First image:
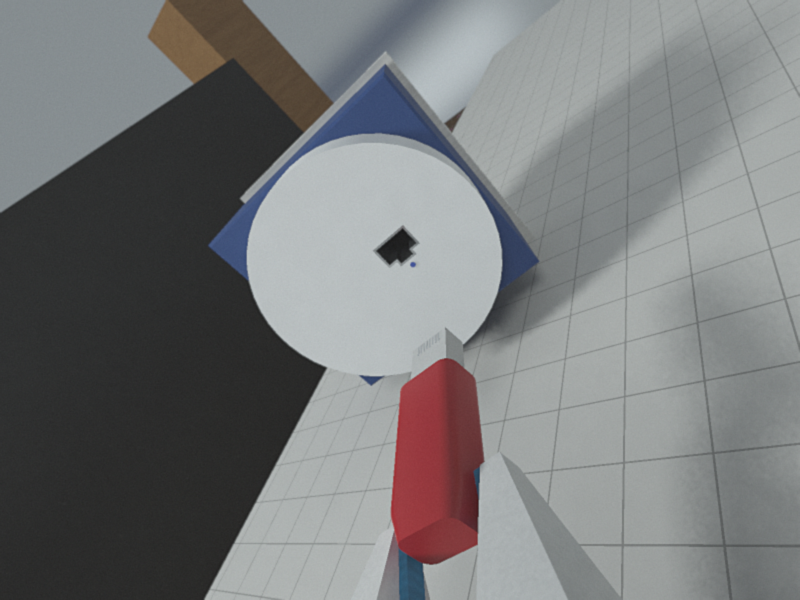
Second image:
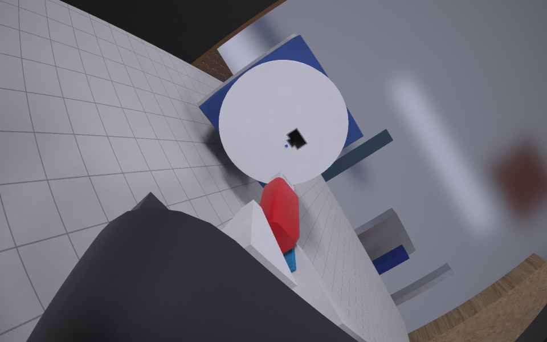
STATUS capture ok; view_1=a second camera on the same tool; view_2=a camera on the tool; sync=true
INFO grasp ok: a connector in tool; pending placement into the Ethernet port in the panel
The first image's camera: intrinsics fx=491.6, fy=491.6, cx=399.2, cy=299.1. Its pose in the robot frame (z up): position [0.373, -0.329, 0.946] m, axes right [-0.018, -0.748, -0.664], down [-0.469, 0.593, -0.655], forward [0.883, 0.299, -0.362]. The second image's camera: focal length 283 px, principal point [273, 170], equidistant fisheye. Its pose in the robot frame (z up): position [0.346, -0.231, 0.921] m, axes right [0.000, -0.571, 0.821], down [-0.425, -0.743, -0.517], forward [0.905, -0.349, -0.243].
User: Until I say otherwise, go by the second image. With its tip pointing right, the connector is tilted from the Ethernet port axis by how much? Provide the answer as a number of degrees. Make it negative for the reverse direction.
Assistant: 3
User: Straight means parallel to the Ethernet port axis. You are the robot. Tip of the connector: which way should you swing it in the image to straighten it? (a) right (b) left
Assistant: b
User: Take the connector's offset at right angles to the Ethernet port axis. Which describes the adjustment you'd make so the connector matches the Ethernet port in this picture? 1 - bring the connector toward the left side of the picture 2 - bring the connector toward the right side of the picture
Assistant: 2
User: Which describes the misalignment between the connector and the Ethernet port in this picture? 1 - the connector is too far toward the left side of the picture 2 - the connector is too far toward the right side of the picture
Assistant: 1
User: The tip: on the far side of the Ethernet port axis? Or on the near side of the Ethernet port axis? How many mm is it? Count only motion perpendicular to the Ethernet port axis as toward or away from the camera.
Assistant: far side, 7.2 mm
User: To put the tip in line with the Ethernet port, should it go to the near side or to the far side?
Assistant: near side
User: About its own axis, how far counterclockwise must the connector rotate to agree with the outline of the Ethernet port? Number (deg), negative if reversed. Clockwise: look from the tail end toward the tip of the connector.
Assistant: -4
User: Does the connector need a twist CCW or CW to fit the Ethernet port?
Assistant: It needs a 4° twist CW.
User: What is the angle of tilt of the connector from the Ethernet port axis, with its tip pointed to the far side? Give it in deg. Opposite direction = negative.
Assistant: 5
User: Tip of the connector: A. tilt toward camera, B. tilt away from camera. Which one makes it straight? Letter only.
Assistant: A
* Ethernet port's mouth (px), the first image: [396, 246]
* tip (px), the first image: [437, 346]
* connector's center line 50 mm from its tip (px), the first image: [439, 521]
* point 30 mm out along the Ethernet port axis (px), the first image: [397, 287]
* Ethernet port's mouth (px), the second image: [297, 139]
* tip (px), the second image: [282, 182]
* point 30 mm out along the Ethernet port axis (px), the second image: [301, 156]
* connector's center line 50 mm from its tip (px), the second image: [277, 233]
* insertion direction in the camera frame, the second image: [0.00, -0.42, 0.91]
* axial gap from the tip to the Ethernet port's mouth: 45.1 mm
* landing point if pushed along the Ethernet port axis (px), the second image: [280, 151]
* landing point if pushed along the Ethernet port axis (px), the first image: [425, 273]
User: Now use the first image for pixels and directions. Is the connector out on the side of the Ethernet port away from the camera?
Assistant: Yes
